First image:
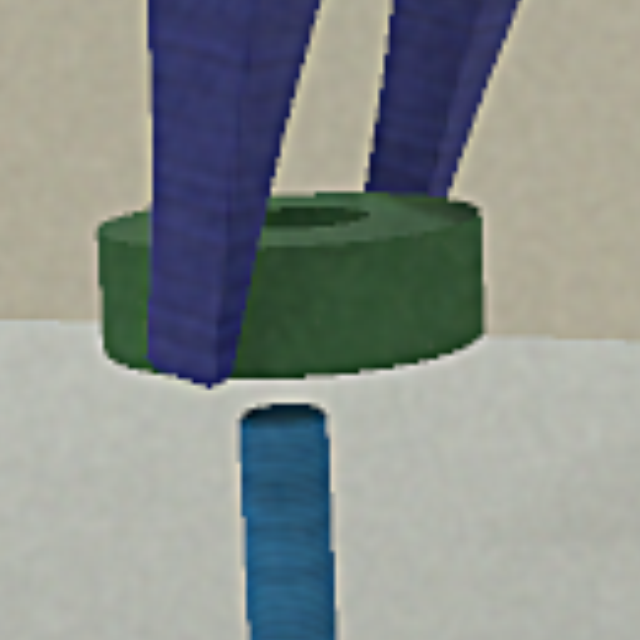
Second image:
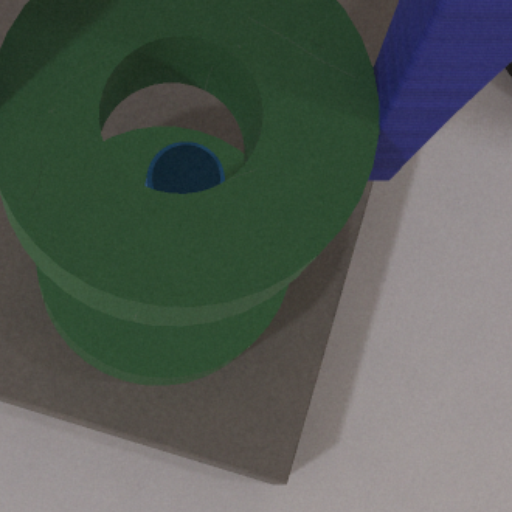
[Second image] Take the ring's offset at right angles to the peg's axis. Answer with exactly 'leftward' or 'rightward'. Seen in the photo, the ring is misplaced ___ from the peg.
leftward
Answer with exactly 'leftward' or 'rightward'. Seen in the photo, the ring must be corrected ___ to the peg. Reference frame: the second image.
rightward
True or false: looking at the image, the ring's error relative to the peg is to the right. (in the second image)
False
